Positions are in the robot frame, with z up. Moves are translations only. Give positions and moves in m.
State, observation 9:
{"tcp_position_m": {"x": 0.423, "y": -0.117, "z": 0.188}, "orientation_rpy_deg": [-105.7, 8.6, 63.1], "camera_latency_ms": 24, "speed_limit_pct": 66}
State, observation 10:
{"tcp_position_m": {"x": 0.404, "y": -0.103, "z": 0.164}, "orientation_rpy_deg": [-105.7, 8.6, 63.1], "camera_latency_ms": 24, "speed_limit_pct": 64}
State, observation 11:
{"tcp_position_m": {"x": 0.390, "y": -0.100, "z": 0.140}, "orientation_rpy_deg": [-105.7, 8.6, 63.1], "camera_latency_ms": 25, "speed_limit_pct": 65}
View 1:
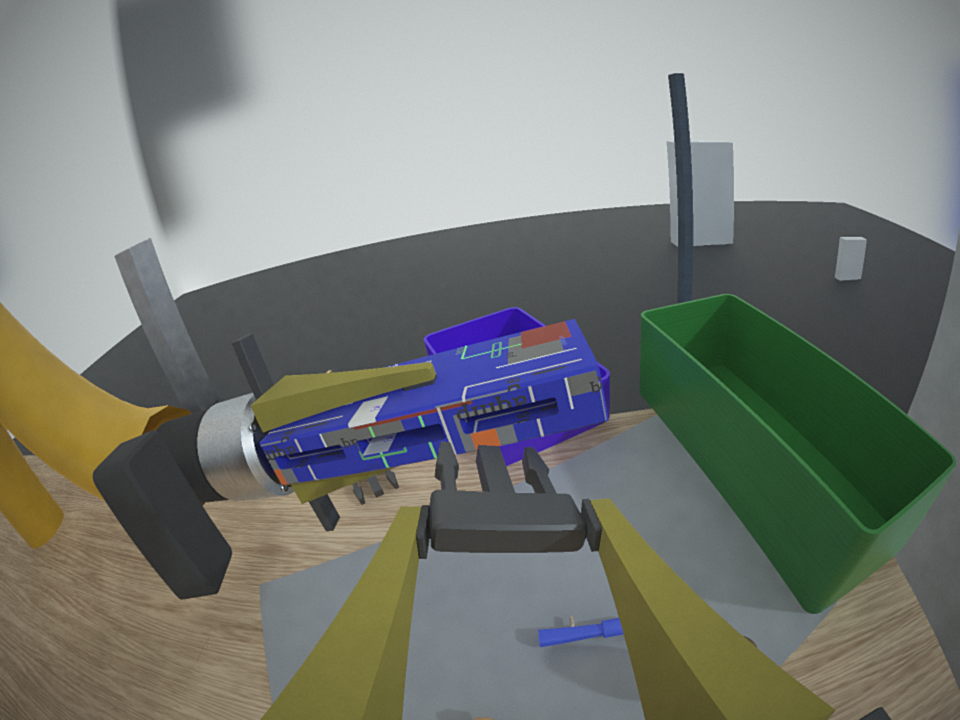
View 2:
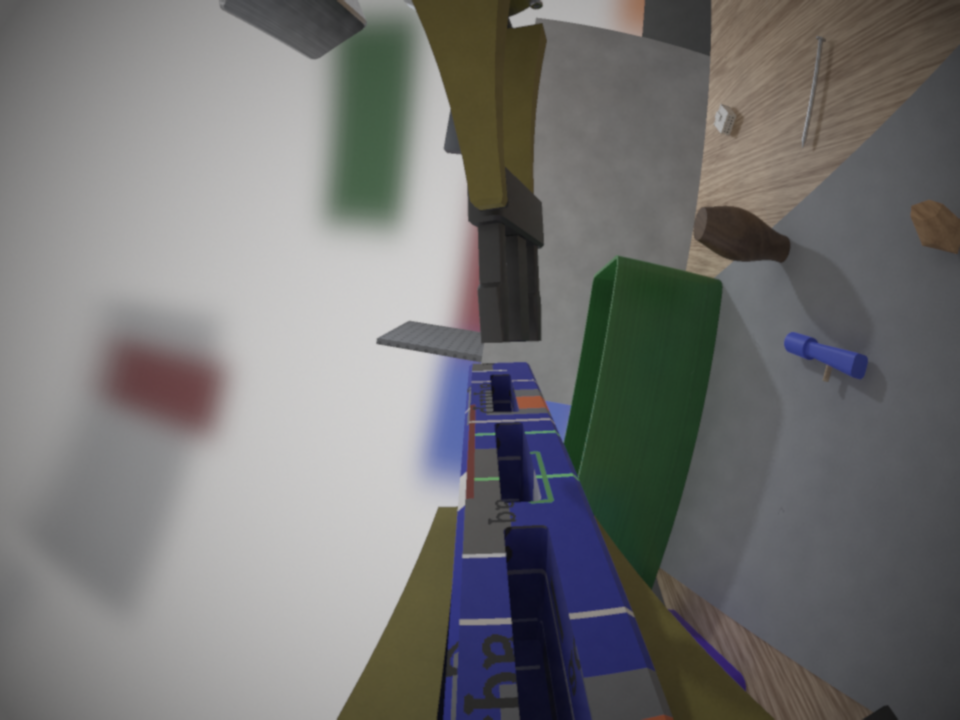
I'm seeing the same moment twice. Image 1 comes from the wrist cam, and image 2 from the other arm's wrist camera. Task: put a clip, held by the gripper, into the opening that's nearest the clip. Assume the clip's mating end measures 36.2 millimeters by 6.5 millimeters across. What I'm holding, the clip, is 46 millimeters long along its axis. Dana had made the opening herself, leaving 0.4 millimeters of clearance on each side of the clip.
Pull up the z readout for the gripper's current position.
0.140 m
